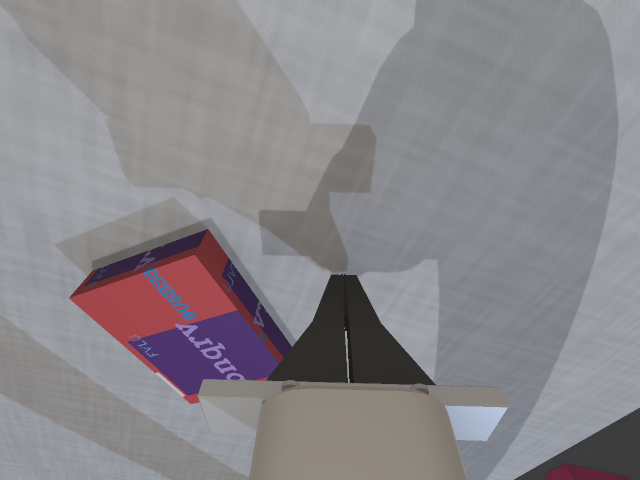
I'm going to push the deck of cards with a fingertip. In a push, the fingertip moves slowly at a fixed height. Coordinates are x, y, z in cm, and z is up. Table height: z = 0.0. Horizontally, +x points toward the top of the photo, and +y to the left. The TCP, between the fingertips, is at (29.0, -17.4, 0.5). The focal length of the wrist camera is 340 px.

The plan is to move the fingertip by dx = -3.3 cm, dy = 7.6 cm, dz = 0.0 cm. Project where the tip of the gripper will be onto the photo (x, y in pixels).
(185, 328)

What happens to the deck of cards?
It slides along with almost no turn.

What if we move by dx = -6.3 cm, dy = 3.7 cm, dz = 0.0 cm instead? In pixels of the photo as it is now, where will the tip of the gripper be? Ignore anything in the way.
(269, 366)

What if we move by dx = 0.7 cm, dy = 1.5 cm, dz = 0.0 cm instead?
(307, 268)

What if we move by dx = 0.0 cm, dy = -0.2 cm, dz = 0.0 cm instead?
(347, 281)

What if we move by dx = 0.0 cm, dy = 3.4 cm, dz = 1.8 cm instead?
(258, 310)

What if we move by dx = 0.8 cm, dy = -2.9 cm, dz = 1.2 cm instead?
(419, 288)

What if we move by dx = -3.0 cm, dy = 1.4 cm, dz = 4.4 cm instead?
(308, 417)
